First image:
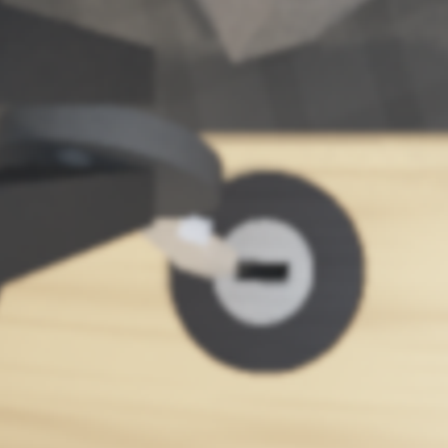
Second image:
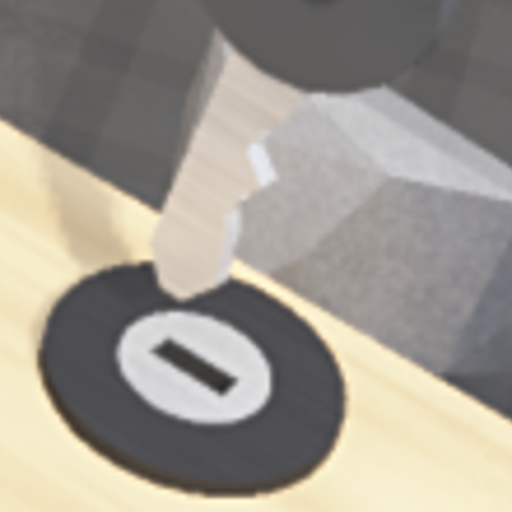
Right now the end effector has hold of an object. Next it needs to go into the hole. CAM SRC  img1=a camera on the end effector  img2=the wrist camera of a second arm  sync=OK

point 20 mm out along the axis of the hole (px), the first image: [199, 255]

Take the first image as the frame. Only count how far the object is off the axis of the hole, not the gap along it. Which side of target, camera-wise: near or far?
Far.

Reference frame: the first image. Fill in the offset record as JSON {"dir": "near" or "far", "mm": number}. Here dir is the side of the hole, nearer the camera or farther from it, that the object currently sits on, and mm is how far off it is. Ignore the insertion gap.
{"dir": "far", "mm": 3}
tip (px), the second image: [178, 288]
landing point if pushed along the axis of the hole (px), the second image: [161, 347]

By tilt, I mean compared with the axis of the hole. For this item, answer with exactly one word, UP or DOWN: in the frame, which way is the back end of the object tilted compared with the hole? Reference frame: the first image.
UP

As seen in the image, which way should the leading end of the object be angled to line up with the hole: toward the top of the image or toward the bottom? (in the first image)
top
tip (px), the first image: [217, 266]
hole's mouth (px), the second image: [194, 366]
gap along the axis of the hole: 7 mm

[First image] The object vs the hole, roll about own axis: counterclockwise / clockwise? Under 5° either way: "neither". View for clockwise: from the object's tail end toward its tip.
neither
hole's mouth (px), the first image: [262, 271]
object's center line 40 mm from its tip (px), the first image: [79, 140]
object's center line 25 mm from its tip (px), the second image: [284, 44]
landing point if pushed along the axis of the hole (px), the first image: [238, 271]
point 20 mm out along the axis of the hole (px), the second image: [246, 189]

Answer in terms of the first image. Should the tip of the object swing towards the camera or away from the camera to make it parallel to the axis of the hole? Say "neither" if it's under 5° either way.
neither
